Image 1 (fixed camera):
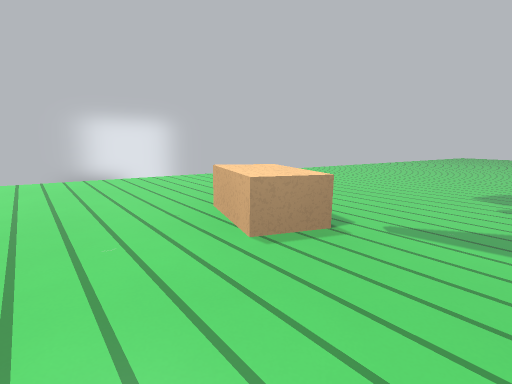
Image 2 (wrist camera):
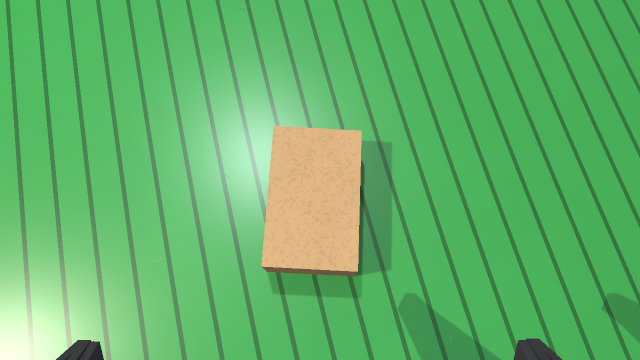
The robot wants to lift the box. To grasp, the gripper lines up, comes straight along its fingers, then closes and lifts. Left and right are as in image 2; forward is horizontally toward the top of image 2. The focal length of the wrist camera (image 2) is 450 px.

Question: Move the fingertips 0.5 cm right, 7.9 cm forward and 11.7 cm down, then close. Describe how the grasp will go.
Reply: It's held firmly, and lifts cleanly.
